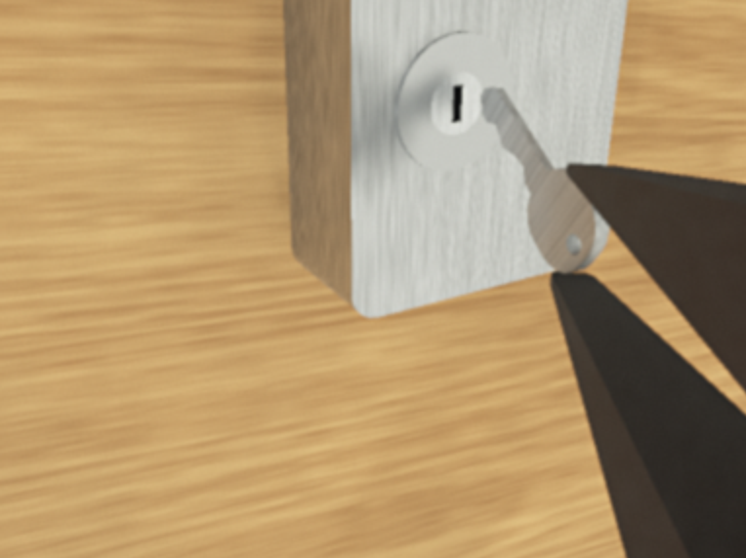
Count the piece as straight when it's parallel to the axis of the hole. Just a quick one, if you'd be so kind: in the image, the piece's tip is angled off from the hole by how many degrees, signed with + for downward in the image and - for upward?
-32°

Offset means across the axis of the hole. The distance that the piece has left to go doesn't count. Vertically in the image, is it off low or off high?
High

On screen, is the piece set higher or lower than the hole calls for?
higher

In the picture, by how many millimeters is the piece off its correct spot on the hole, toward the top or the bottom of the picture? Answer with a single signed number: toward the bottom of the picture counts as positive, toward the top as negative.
-4.2 mm

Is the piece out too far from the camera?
Yes

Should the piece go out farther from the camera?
No

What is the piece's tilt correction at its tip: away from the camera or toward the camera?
The tip needs 9° away from the camera.

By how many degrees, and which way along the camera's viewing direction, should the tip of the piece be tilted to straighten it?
9° away from the camera
